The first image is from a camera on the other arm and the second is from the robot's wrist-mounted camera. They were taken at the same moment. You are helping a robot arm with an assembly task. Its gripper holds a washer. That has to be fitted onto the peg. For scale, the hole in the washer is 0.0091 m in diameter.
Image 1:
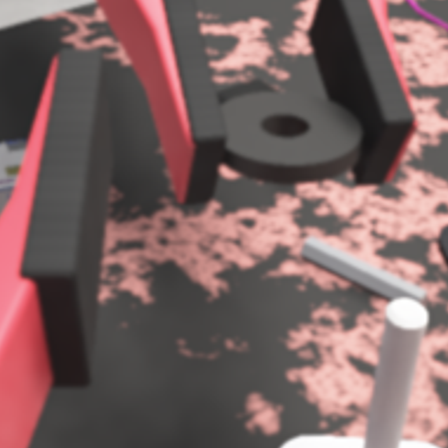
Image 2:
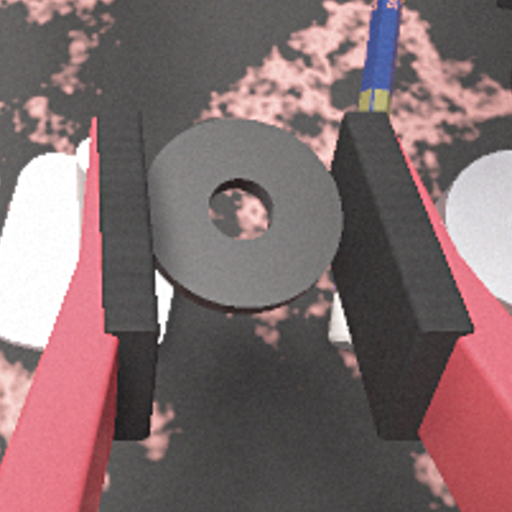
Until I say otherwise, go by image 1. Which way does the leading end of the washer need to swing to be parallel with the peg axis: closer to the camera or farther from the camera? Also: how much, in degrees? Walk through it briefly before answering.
If it were straight, the washer would be seen about 58° from end-on
It's seen about 60° from end-on
Its rear end leans 60 - 58 = 2° farther from the camera, so its leading end points closer to the camera
=> farther, 2°

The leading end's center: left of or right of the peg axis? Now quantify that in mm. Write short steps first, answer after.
Leading end at (283, 145), peg at (407, 309)
Gap along the axis ≈ 23.6 mm
Pushed straight on, it lands at (273, 246)
Its miss has a component of 141.1 px left
Scale that way ≈ 5.29 px/mm
Offset = 141.1 / 5.29 = 26.7 mm
=> left, 26.7 mm

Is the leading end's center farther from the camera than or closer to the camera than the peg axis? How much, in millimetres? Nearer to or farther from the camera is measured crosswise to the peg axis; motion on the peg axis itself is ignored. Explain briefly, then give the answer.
Image 1: leading end at (283, 145), peg at (407, 309)
Image 2: leading end at (236, 219), peg at (97, 153)
Let g be the gap along the axis, d the offset away from image 1's camera, and s the offset to the right in image 1
s ≈ -26.7 mm
In image 1 it looks 24.3 mm out along the axis: 0.77 g + 0.64 d + 0.06 s = 24.3
In image 2 it looks -8.8 mm out along the axis: 0.44 g - 0.83 d + 0.34 s = -8.8
Solving: g = 23.5 mm, d = 12.1 mm
=> farther, 12.1 mm
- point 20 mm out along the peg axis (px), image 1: (424, 221)
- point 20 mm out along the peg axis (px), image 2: (99, 97)
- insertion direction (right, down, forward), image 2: [0.01, 0.42, 0.91]
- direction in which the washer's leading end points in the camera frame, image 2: [0.00, 0.38, 0.92]
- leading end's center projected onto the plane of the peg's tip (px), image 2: (215, 272)
